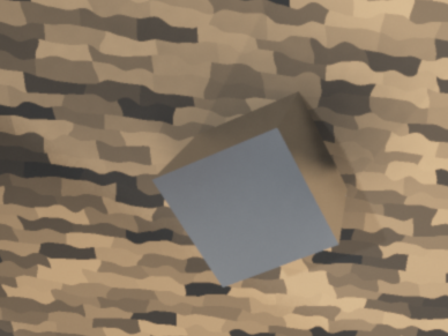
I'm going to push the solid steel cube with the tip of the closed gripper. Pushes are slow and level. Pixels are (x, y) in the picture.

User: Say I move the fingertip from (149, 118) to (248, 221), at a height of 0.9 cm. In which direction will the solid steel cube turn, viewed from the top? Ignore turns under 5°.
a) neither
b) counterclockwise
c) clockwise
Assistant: b
